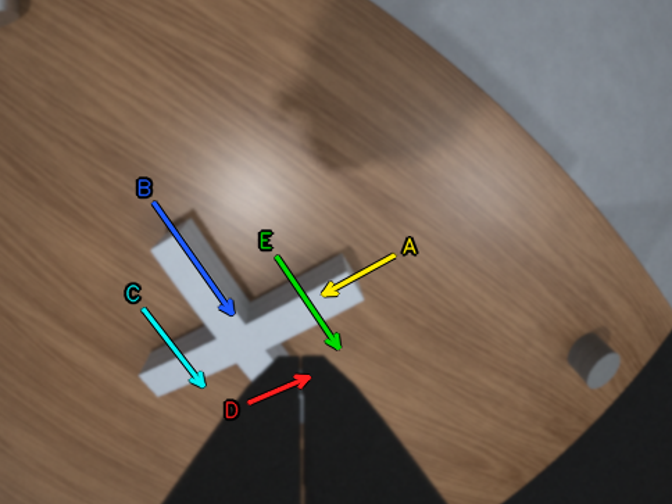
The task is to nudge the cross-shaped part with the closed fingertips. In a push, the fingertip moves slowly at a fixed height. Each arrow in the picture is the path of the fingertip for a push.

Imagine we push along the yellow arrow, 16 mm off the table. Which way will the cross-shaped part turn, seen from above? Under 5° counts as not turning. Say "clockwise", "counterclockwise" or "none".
none
